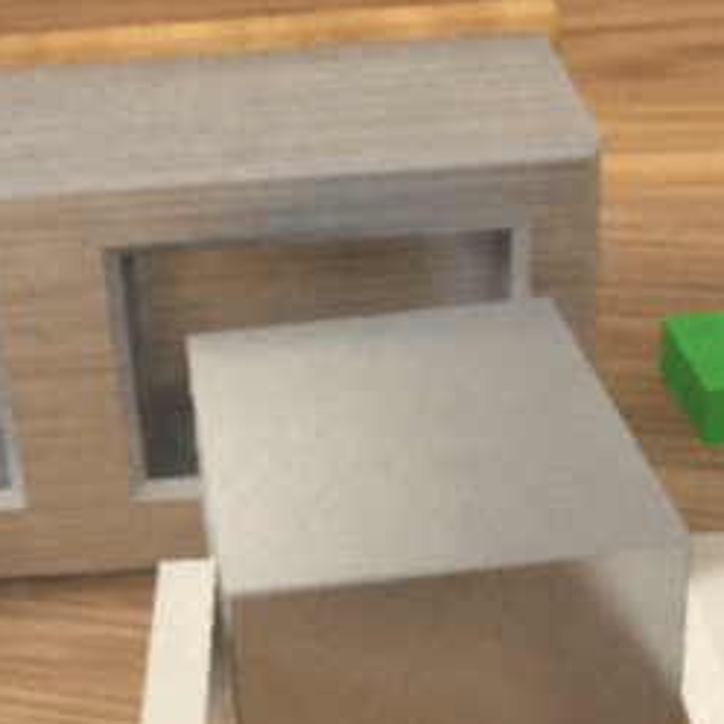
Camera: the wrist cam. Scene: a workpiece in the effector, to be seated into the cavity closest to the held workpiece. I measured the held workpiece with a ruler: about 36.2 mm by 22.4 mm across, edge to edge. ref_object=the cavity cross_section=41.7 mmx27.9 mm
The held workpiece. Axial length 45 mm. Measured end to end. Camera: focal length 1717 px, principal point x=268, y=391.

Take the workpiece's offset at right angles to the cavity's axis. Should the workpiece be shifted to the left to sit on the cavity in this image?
Yes
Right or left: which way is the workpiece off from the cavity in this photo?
It's off to the right.
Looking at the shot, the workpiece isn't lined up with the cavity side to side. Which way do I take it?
Left
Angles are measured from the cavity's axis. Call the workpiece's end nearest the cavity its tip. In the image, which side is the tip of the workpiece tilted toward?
Left
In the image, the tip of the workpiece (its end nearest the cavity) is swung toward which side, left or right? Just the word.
left
